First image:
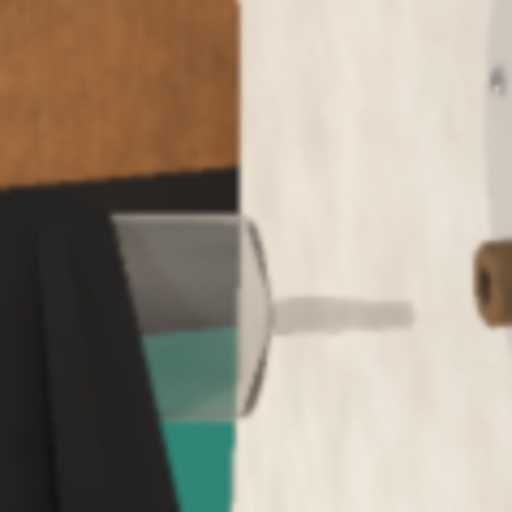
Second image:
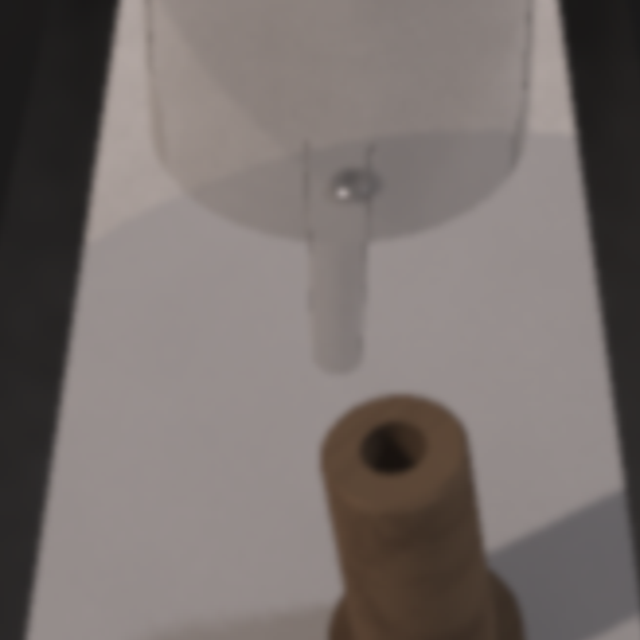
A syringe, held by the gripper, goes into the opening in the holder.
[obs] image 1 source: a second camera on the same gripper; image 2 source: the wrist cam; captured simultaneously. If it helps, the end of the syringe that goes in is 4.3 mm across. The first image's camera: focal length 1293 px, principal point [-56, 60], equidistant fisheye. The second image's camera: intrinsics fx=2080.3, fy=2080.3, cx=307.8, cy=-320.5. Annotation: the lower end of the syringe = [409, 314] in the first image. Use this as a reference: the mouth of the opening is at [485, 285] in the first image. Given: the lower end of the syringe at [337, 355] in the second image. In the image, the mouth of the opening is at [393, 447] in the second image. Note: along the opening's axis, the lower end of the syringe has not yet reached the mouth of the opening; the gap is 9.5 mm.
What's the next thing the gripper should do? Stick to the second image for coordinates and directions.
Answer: Tilt the syringe's rear end 8 degrees to the left, pivoting on its tip. Move the syringe 2.7 mm to the right. Then push it straight in.
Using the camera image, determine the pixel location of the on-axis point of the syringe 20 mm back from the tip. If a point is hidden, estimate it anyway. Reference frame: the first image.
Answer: [249, 317]
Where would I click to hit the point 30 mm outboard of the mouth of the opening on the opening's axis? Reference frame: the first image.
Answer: [242, 314]
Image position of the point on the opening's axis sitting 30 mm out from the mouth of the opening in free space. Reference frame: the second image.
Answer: [334, 103]
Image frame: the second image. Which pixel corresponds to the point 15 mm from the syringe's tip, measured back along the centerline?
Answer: [337, 182]
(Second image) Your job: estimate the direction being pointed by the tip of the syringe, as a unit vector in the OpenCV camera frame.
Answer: [0.00, 0.89, 0.46]
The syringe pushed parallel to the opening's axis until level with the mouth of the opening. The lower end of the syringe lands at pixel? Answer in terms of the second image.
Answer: [355, 457]
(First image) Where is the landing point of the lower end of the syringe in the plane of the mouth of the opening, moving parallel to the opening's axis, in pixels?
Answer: [483, 305]
